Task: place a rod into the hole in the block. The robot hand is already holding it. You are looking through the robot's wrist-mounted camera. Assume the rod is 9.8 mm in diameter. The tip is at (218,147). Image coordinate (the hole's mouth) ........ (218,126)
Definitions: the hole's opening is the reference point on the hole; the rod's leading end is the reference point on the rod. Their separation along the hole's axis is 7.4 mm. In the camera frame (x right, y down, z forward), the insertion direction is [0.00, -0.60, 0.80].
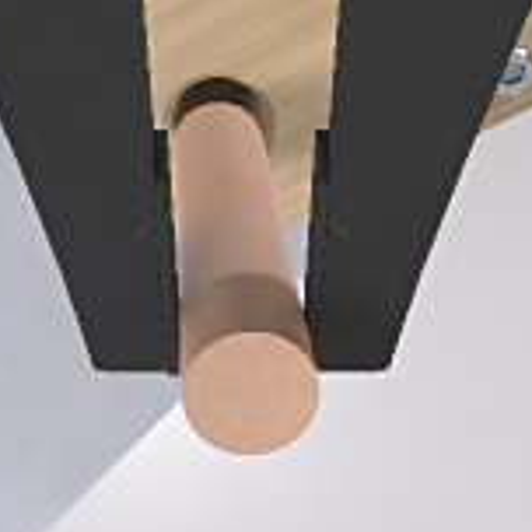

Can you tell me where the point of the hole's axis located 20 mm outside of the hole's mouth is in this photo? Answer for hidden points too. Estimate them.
(216,208)
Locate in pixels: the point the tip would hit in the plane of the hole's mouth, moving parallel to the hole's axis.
(219,120)
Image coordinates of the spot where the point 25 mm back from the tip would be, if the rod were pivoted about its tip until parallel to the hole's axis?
(214,261)
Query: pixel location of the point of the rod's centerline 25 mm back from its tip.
(229,228)
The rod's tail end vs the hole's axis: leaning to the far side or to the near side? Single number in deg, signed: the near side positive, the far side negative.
8
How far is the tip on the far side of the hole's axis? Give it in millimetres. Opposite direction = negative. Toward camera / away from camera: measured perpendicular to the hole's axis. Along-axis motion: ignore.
-0.8
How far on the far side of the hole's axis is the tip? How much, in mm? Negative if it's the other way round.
-0.8
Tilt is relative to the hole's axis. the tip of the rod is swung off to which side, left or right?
left
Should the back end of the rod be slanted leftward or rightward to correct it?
It should be slanted leftward.
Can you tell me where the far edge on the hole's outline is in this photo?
(217,170)
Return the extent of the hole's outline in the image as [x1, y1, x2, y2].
[171, 81, 266, 170]
